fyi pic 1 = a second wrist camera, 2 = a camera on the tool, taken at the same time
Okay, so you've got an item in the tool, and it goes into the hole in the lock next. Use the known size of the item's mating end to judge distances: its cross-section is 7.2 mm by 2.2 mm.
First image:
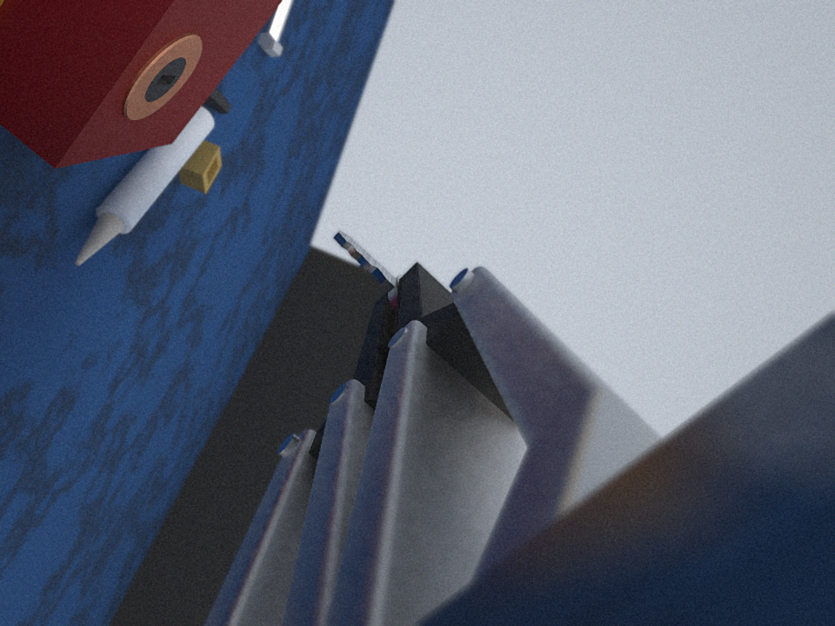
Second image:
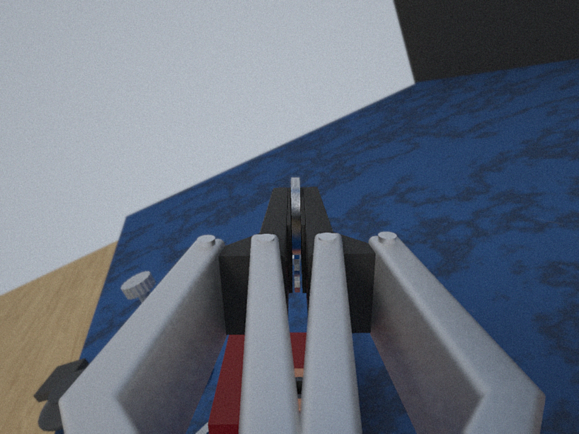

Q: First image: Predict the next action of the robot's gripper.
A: It's lined up and straight, so push it straight in.
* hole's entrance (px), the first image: [165, 80]
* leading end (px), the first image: [336, 233]
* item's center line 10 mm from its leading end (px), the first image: [365, 260]
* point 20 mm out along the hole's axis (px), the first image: [235, 142]
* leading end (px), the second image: [297, 290]
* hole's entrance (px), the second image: [299, 387]
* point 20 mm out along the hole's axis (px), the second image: [298, 352]
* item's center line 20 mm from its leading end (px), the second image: [296, 247]
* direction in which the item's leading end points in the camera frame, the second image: [0.02, 0.93, 0.37]
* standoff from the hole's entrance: 51.9 mm
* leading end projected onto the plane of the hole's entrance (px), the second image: [299, 387]
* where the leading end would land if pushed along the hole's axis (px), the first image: [166, 80]
